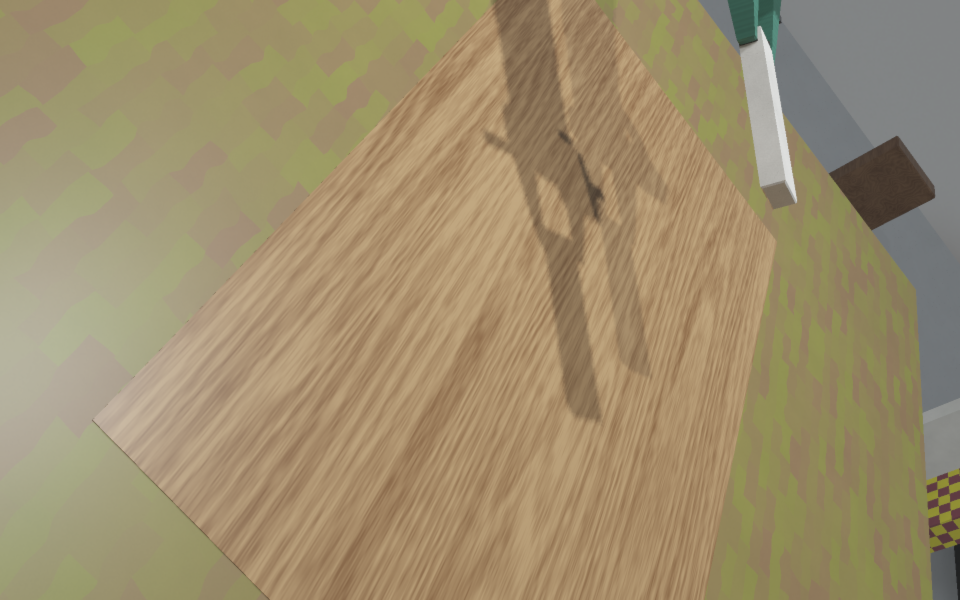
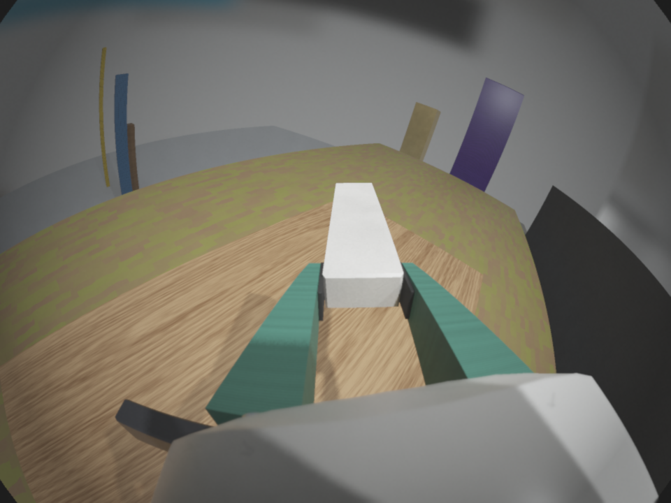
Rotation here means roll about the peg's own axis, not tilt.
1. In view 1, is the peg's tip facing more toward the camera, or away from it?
Toward
